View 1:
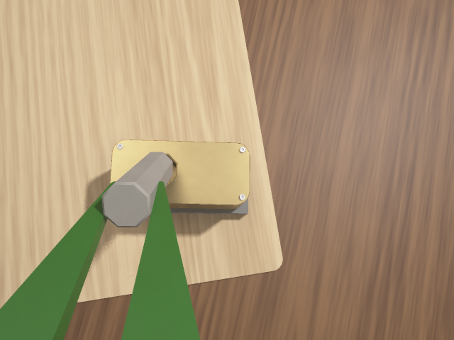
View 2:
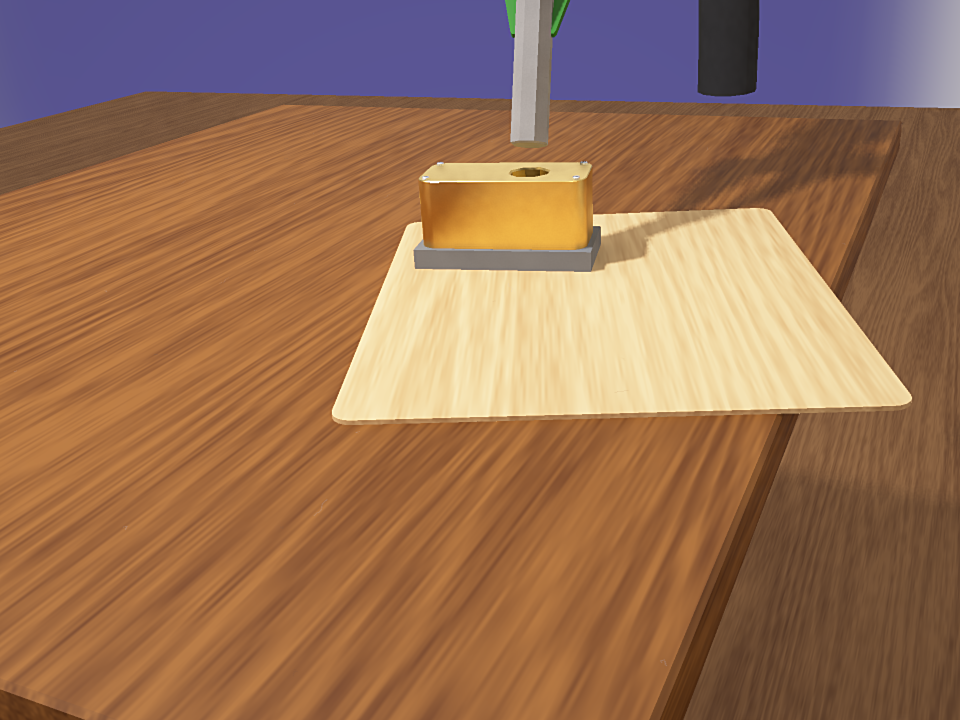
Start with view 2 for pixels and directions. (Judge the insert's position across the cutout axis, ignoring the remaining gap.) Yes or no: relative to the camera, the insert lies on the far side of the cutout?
Yes
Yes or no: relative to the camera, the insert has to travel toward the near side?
Yes
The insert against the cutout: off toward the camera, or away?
away
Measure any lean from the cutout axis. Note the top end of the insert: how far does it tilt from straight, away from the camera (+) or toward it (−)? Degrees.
21°
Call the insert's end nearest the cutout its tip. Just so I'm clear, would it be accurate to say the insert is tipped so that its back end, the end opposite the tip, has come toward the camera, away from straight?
No
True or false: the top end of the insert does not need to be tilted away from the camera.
True
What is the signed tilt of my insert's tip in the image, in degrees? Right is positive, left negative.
-5°
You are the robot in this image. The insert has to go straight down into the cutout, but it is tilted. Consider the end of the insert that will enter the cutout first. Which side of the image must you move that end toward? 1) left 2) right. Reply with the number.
2
